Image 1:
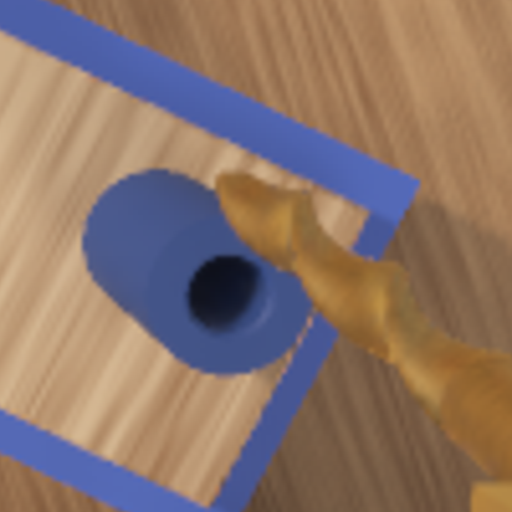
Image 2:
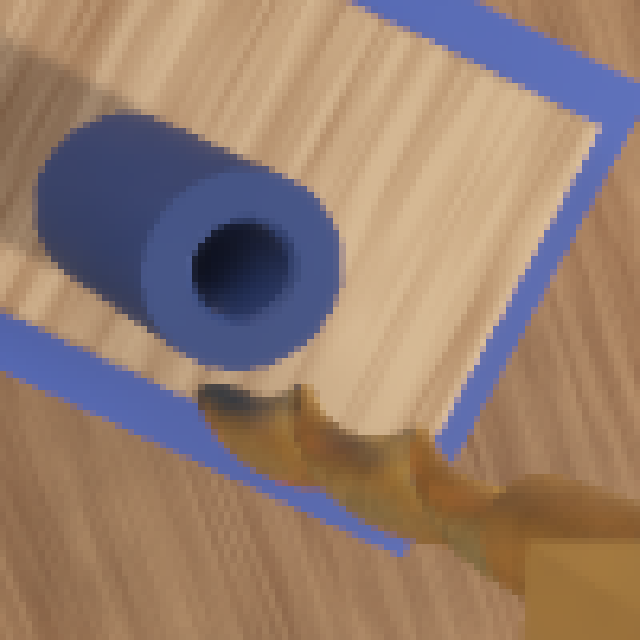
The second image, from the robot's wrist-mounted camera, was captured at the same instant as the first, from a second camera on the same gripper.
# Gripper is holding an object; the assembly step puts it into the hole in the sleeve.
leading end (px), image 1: (249, 192)
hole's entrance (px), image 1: (229, 295)
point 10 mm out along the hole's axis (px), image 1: (256, 315)
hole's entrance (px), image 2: (242, 270)
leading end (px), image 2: (239, 411)
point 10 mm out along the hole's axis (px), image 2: (286, 295)
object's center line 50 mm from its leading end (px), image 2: (478, 509)
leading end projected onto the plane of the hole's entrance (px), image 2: (227, 402)
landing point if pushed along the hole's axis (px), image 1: (241, 188)
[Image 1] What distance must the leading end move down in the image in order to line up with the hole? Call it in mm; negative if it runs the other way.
13.5
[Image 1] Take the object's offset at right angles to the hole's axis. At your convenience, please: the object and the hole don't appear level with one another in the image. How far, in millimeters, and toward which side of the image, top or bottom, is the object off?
Toward the top, 13.5 mm
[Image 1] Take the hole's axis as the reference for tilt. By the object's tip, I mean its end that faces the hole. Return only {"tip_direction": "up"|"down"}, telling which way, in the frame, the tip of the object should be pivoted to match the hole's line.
{"tip_direction": "down"}
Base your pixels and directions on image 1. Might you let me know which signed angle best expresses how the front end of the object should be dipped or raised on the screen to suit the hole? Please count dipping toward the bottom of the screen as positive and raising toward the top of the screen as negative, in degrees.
+8°
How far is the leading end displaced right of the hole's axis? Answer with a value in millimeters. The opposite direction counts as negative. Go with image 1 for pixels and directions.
0.9
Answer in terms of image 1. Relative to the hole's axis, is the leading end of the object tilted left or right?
left
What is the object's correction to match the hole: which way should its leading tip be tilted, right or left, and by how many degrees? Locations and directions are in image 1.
Right, 3 degrees
